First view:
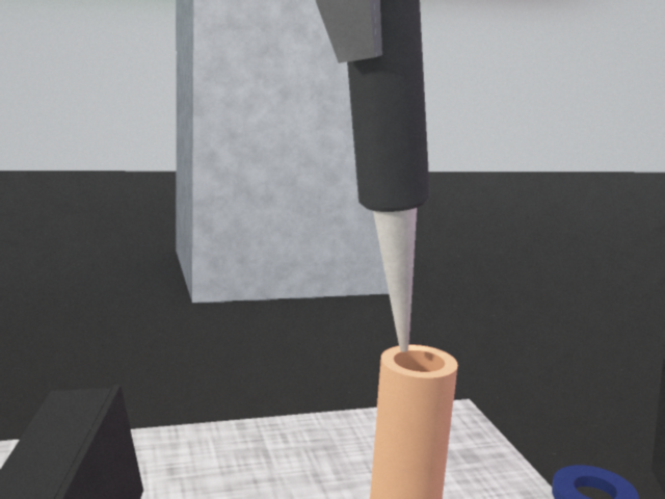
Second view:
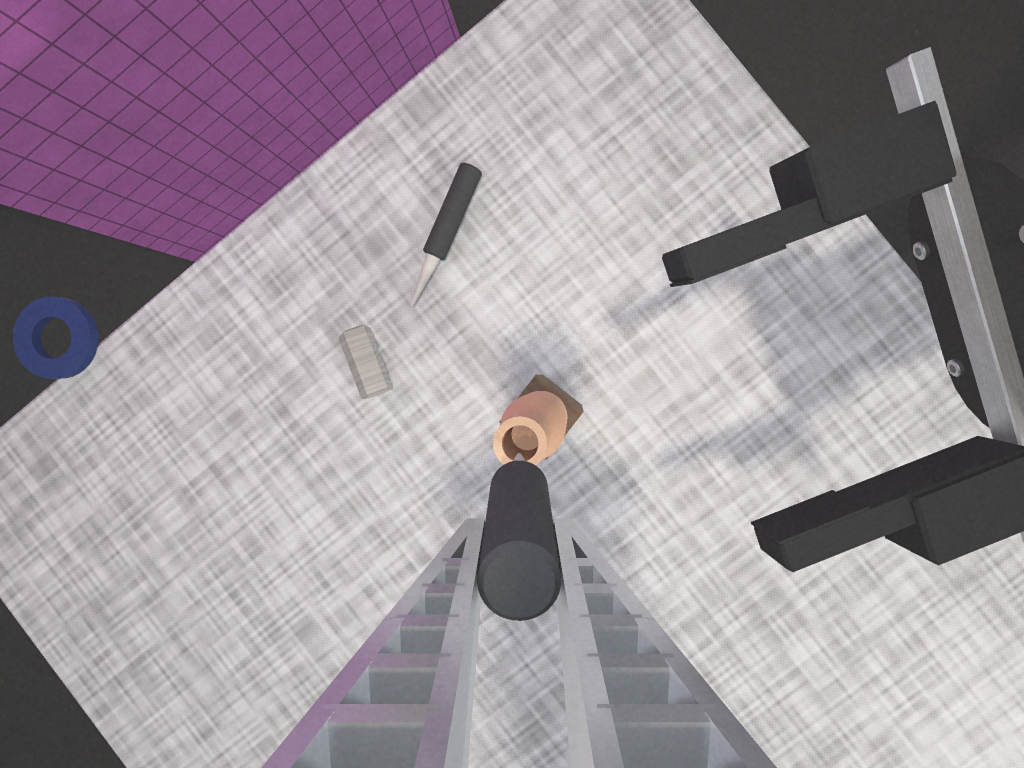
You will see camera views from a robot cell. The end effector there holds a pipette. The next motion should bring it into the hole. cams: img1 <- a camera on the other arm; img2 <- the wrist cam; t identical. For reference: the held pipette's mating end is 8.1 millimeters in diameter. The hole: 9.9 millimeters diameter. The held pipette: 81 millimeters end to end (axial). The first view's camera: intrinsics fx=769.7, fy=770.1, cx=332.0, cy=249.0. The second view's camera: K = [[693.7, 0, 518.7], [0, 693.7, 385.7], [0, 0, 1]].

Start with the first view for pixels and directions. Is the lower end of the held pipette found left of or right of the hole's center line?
Left
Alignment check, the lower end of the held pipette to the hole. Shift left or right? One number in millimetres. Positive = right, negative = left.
3.0
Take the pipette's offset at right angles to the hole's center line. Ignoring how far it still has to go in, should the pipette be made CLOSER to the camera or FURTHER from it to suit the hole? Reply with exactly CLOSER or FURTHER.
CLOSER
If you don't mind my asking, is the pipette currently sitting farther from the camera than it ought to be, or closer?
farther
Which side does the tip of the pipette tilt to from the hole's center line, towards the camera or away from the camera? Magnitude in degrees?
3° away
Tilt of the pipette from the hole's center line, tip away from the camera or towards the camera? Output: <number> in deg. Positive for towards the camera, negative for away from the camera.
-3
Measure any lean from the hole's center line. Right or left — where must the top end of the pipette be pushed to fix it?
It must be pushed to the right.
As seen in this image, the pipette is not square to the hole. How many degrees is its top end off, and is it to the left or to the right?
8 degrees, to the left
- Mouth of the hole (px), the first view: [419, 360]
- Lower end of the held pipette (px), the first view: [404, 349]
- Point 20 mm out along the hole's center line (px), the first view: [428, 261]
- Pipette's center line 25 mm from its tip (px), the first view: [396, 225]
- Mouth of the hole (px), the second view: [520, 443]
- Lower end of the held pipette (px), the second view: [519, 455]
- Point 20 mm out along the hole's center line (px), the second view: [513, 451]
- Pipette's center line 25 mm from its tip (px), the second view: [519, 481]
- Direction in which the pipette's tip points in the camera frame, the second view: [0.00, -0.14, 0.99]
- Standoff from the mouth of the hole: 1.5 mm
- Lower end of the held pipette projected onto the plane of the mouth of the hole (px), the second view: [519, 455]
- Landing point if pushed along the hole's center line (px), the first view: [403, 357]
